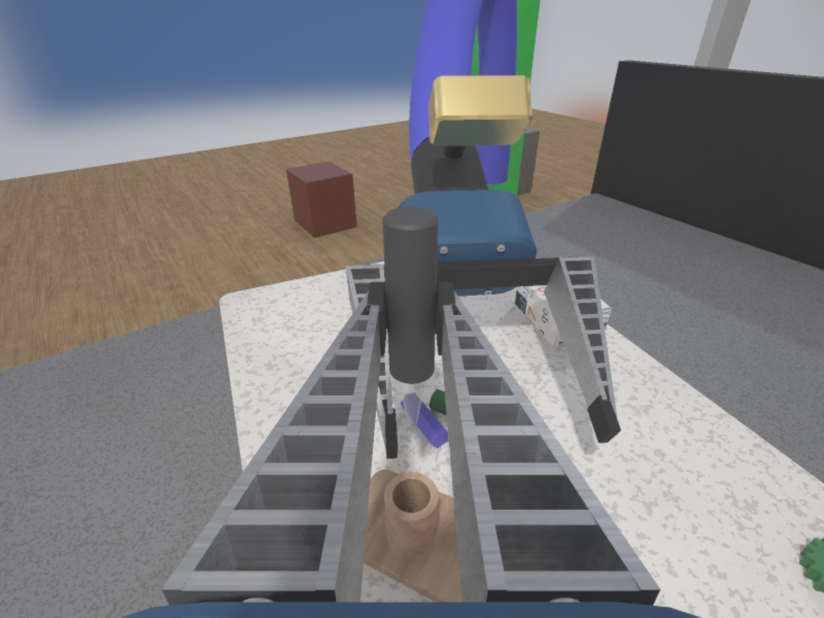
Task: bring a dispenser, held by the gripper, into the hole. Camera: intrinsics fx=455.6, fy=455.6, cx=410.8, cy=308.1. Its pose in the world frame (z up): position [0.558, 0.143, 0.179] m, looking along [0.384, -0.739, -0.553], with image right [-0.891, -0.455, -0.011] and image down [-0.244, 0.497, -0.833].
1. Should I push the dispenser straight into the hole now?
Yes. It's lined up and straight, so push it straight in.
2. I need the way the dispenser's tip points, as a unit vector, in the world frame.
[0.00, 0.00, -1.00]
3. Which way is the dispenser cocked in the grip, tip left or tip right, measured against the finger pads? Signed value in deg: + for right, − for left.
1
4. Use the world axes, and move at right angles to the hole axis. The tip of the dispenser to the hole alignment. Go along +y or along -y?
+y
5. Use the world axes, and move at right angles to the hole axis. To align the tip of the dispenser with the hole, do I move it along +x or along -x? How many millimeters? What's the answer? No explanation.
0.2 mm +x
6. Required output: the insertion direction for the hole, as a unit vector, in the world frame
[0.00, 0.00, -1.00]
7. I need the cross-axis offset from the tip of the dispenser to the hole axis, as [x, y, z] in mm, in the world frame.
[0.2, 1.7, 0.0]
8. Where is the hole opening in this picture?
(411, 495)
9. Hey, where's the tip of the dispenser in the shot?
(412, 428)
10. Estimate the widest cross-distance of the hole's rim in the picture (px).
38
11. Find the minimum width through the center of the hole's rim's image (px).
34
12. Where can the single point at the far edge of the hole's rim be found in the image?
(411, 478)
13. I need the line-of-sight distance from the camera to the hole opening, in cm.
22.6 cm
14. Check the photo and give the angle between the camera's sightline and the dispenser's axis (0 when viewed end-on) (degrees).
42
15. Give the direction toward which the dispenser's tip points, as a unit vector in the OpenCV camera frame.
[0.01, 0.83, 0.55]
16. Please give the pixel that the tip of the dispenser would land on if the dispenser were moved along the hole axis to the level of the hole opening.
(413, 492)
